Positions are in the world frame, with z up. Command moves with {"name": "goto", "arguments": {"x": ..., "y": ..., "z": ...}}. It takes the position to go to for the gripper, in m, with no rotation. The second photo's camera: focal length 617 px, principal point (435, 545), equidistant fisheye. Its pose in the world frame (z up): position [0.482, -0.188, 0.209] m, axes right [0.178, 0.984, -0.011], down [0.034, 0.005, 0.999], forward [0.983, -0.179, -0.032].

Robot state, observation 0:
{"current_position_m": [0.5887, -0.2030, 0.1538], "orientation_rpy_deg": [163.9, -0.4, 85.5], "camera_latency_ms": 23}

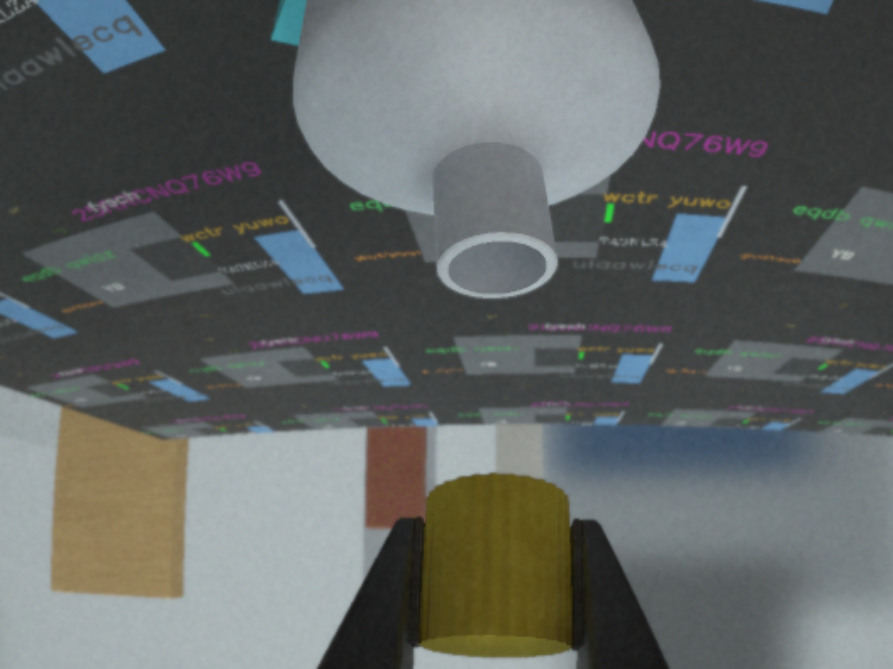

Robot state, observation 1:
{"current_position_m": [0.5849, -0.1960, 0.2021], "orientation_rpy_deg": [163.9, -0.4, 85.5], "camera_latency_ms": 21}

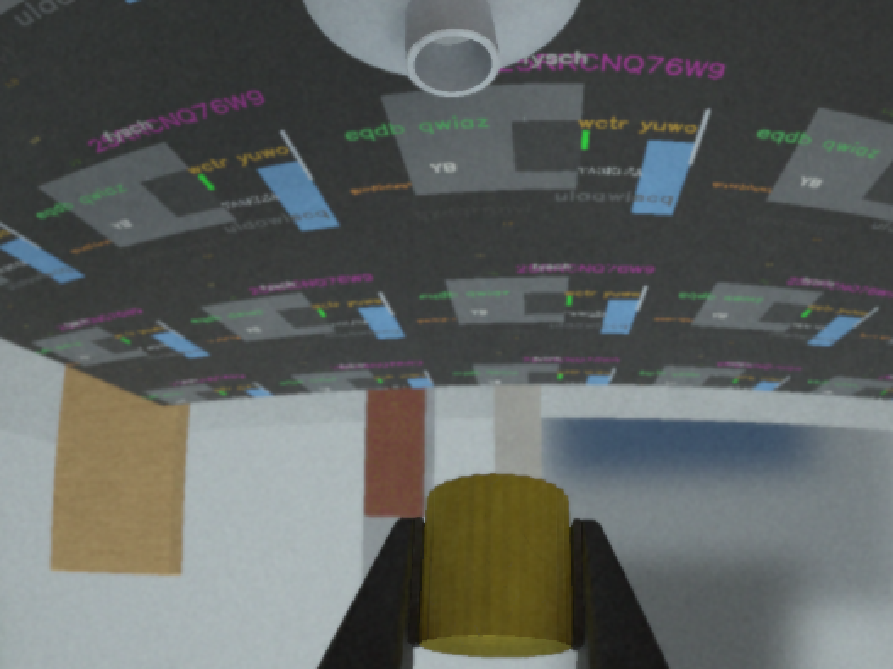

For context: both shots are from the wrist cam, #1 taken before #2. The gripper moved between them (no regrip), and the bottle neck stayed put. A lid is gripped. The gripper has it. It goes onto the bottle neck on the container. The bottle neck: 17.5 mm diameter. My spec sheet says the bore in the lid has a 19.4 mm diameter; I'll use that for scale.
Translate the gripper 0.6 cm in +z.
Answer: {"name": "goto", "arguments": {"x": 0.5849, "y": -0.1960, "z": 0.2081}}
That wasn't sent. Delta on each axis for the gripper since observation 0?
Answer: [-0.0038, 0.0070, 0.0483]
